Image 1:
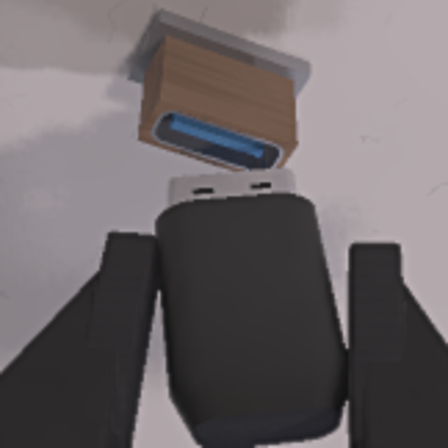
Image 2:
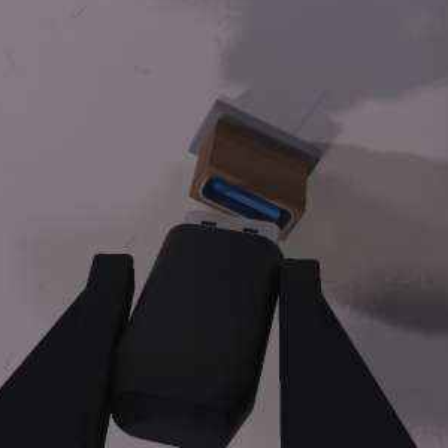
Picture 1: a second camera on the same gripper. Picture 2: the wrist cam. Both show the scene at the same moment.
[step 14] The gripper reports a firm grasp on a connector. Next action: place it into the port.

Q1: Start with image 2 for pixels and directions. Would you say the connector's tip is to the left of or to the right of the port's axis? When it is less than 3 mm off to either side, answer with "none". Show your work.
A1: Tip at (233, 227), port at (246, 204)
Gap along the axis ≈ 7.2 mm
Pushed straight in, it lands at (237, 199)
Its miss has a component of 9.5 px to the left
Scale that way ≈ 5.15 px/mm
Offset = 9.5 / 5.15 = 1.8 mm
Final answer: none
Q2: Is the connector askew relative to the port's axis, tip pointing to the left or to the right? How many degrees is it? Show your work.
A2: Tip at (233, 227)
30 mm back along its center line: (187, 366)
If it were straight, that would be at (208, 377)
The difference has a component of 22.5 px to the left
At about 6.75 px/mm, that's 22.5 / 6.75 = 3.3 mm
Its rear end leans asin(3.3 / 30) = 6° that way, so its tip points to the right
Final answer: 6 degrees right
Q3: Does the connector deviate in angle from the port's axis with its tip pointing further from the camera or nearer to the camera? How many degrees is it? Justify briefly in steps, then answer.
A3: If it were straight, the connector would be seen about 44° from end-on
It's seen about 42° from end-on
Its rear end leans 44 - 42 = 2° nearer to the camera, so its tip points further from the camera
Final answer: 2 degrees further
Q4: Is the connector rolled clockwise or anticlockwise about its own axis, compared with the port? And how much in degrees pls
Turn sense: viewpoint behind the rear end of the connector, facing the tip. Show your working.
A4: Across its tip, its midline runs from (187, 219) to (280, 234)
Matched to the port, that would run from (192, 203) to (274, 251)
So it's rolled about 26° anticlockwise
Final answer: 26 degrees anticlockwise
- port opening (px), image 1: (217, 143)
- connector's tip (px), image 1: (230, 183)
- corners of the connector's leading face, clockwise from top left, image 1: (165, 176), (293, 165), (293, 189), (167, 200)
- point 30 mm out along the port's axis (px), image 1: (215, 310)
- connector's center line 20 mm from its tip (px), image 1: (247, 300)
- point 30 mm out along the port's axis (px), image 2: (226, 340)
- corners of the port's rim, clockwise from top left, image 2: (211, 173), (295, 213), (281, 233), (198, 194)
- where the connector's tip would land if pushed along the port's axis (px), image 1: (230, 147)
